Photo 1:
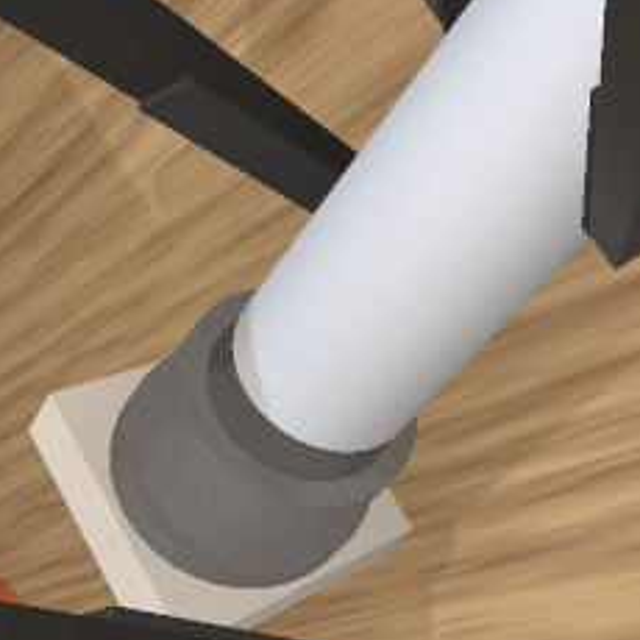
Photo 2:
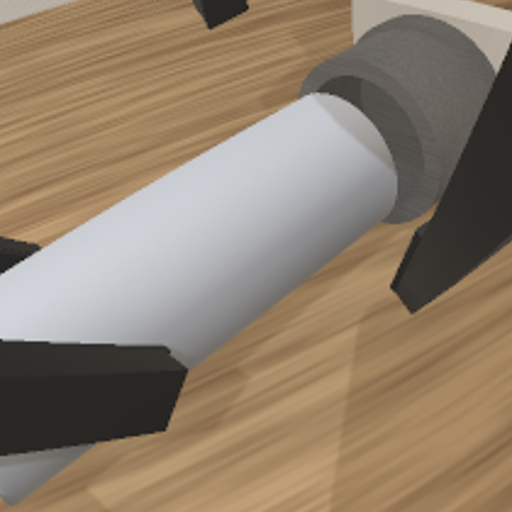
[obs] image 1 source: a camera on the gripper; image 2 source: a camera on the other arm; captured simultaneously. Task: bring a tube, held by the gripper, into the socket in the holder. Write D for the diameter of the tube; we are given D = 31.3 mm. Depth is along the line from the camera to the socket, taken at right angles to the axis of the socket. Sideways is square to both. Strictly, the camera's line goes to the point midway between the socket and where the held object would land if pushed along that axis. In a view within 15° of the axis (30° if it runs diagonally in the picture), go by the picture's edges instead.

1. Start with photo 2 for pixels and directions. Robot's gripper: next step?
It's lined up and straight, so guide it straight in.
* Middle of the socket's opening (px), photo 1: (305,390)
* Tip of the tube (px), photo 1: (329,363)
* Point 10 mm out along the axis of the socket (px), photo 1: (333,358)
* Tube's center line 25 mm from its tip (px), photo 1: (405,274)
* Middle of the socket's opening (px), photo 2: (364,144)
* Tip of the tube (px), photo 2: (338,161)
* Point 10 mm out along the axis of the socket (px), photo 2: (334,163)
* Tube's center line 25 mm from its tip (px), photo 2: (254,217)
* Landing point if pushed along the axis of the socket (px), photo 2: (363,144)
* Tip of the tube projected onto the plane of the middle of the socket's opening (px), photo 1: (306,390)
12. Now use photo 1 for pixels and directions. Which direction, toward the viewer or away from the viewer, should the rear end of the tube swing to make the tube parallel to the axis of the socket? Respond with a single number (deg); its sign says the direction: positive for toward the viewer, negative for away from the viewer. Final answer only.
0
